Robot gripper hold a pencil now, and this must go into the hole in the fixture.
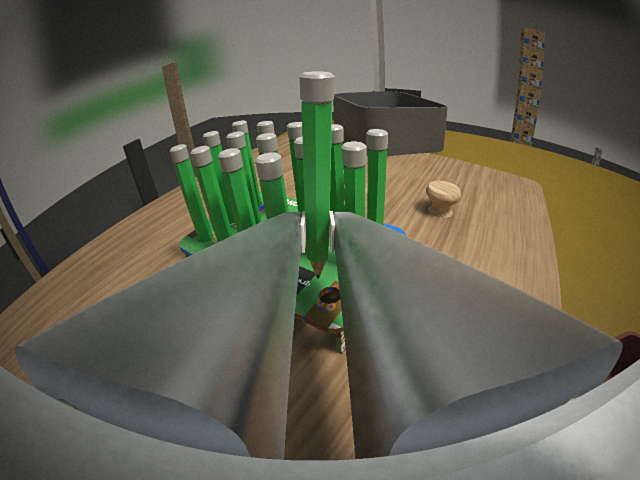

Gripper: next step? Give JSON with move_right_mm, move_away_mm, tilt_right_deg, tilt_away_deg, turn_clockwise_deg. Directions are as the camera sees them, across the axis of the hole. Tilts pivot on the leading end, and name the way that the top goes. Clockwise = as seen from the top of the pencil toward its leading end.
{"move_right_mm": 5.2, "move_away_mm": -5.2, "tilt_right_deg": -4, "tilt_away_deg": 5, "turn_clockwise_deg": 0}
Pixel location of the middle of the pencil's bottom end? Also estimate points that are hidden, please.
(318, 278)
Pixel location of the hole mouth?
(330, 295)
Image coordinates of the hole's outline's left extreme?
(318, 296)
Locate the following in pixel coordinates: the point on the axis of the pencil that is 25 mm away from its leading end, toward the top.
(317, 239)
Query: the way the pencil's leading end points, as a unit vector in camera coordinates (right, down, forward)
[0.00, 0.75, 0.66]
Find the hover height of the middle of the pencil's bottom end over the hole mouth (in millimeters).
7.5
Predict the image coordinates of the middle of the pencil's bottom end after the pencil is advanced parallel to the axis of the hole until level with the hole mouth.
(319, 288)
